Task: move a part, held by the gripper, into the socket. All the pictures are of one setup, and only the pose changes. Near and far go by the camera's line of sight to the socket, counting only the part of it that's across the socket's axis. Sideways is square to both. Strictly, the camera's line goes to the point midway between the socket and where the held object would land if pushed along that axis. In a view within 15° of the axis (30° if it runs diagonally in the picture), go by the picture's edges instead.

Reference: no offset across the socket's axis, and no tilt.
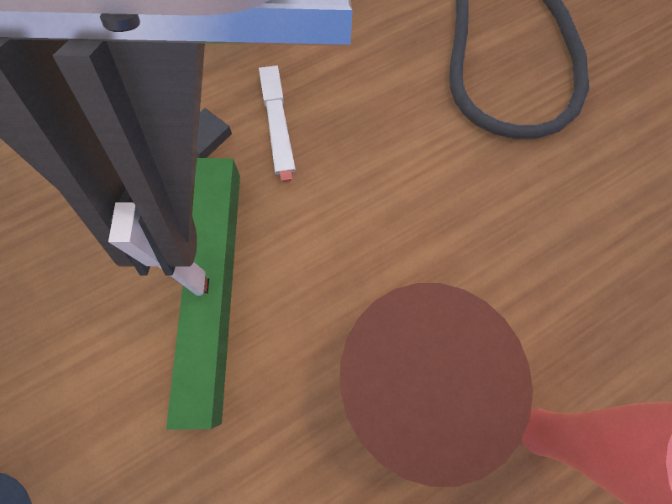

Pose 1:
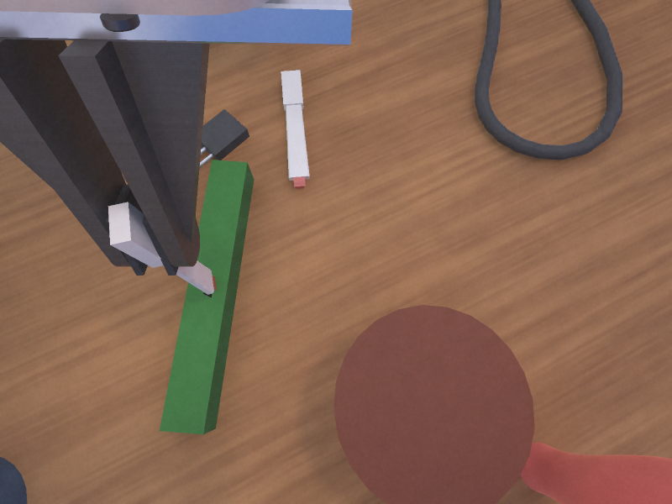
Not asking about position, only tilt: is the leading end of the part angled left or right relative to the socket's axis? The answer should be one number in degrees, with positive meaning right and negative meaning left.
2

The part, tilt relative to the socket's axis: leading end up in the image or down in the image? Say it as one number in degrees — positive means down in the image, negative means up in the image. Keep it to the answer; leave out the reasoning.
0
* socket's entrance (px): (208, 289)
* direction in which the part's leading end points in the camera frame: [0.03, 0.30, 0.95]

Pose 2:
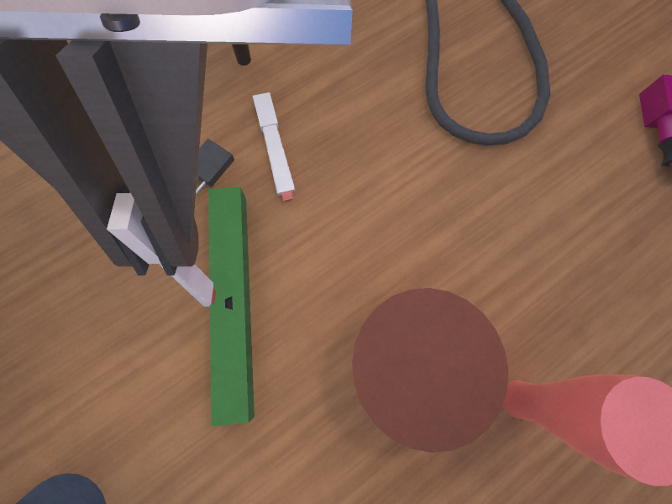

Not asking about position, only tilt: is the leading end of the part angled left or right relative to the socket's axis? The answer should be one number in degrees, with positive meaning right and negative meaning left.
4

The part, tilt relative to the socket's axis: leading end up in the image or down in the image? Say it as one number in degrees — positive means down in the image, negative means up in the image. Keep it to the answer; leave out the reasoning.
10
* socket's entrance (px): (228, 303)
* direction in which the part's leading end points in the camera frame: [0.04, 0.42, 0.91]

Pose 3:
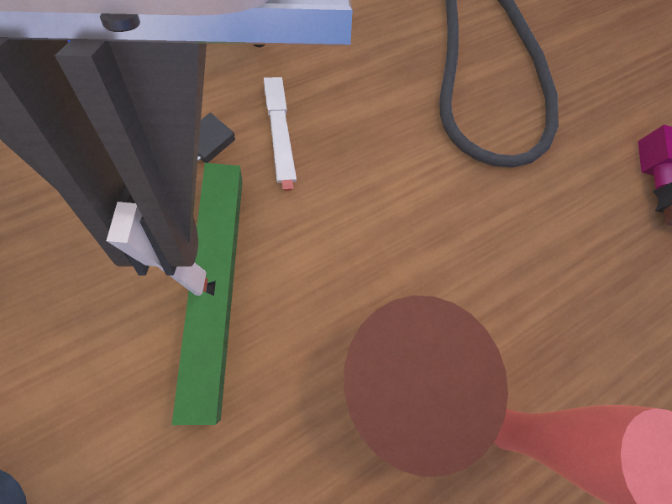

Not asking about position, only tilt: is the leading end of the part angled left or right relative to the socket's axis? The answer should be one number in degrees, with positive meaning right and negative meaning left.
7

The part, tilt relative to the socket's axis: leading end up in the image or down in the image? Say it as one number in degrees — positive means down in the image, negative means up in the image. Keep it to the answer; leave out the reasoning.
0
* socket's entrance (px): (210, 288)
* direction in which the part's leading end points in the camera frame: [-0.04, 0.31, 0.95]

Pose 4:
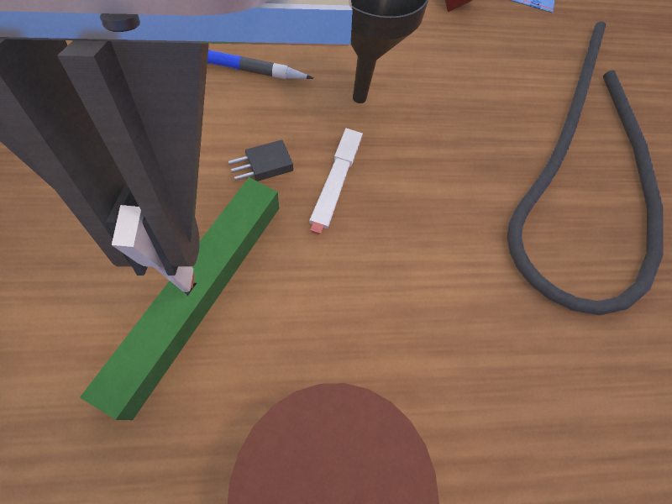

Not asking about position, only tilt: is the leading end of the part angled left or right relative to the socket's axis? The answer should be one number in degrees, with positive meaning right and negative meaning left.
-2

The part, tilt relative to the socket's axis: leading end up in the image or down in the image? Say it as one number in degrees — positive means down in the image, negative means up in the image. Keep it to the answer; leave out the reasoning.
-8
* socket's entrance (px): (188, 287)
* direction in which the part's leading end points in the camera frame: [-0.13, 0.27, 0.95]

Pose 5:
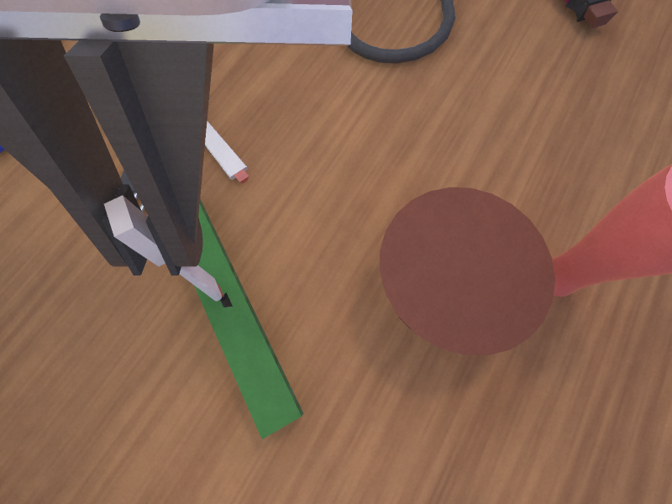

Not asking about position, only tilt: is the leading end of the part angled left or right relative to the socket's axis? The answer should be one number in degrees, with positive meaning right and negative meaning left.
6

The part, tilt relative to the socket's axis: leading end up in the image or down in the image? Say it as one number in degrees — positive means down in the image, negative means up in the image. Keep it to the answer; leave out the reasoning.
3
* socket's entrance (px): (225, 301)
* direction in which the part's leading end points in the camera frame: [0.08, 0.37, 0.93]

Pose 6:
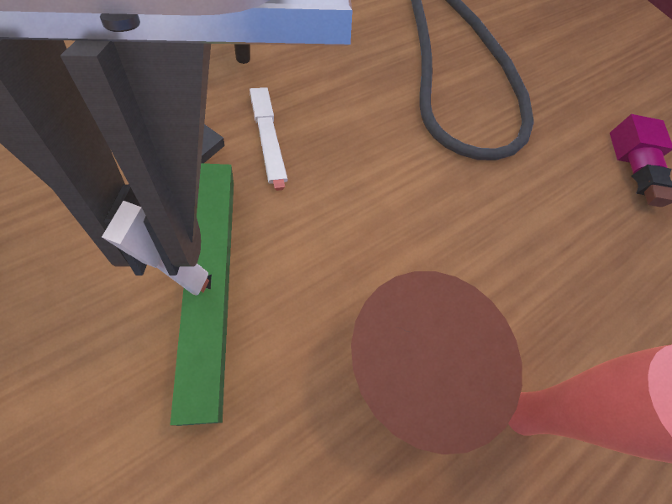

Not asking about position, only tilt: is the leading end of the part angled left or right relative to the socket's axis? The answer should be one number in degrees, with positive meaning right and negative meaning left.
10

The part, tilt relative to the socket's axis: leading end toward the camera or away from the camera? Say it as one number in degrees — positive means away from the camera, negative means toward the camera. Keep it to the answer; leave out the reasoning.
3
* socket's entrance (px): (206, 281)
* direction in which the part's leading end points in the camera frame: [-0.04, 0.31, 0.95]

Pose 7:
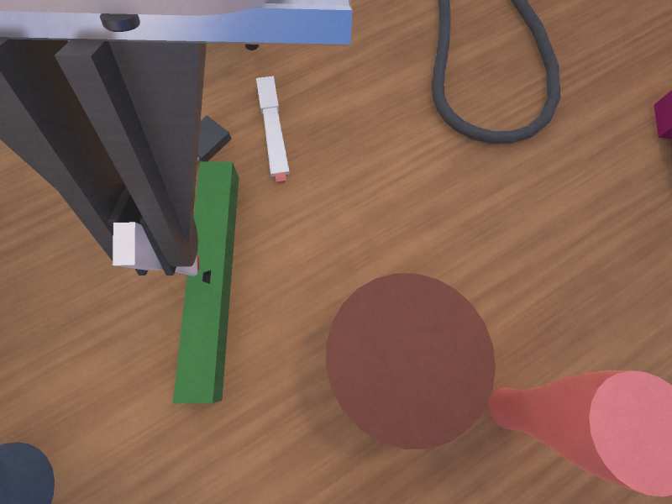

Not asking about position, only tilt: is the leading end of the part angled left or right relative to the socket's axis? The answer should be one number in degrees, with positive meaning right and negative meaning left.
-4

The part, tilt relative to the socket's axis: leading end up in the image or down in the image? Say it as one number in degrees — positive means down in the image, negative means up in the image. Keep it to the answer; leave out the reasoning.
-12
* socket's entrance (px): (206, 276)
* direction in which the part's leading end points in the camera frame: [-0.10, 0.10, 0.99]
